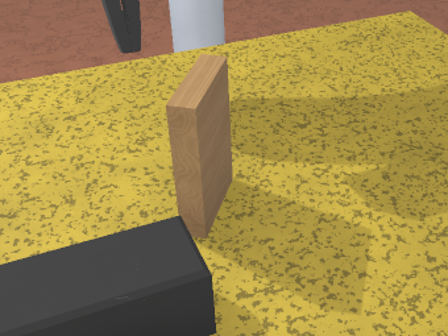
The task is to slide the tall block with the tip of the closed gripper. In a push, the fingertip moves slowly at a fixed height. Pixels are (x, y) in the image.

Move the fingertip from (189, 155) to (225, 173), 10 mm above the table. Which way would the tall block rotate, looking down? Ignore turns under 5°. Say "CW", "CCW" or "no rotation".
CW
